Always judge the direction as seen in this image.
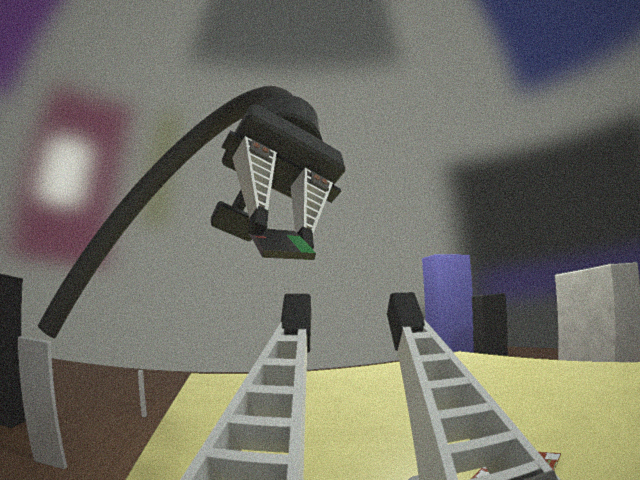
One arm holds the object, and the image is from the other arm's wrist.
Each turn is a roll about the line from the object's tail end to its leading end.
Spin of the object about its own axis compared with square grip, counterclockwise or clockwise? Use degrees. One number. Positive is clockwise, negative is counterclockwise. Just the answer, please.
-18
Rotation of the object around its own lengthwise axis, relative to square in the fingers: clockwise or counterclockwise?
Counterclockwise
